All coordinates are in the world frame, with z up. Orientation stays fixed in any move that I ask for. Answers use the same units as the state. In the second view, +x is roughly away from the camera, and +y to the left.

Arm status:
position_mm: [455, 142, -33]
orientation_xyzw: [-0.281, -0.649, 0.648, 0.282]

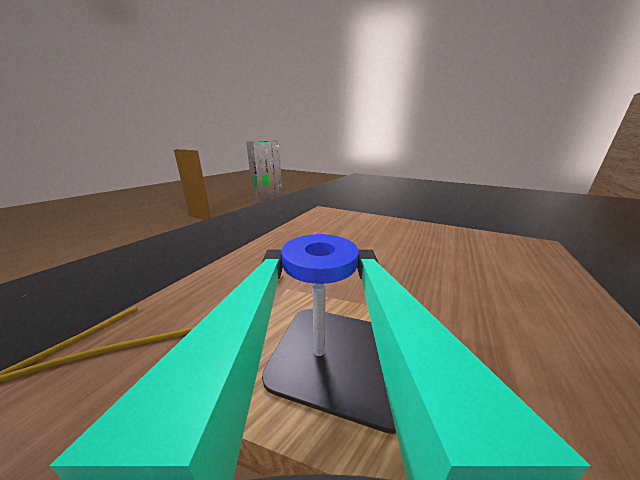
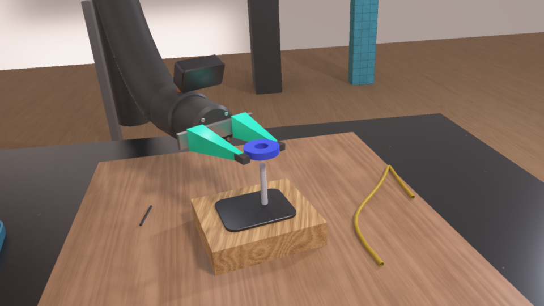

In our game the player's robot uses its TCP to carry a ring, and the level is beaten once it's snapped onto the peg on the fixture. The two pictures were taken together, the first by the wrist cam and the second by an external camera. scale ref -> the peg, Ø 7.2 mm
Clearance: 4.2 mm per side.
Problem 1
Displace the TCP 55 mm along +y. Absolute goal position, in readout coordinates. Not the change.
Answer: [455, 197, -33]
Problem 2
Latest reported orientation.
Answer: [-0.281, -0.649, 0.648, 0.282]
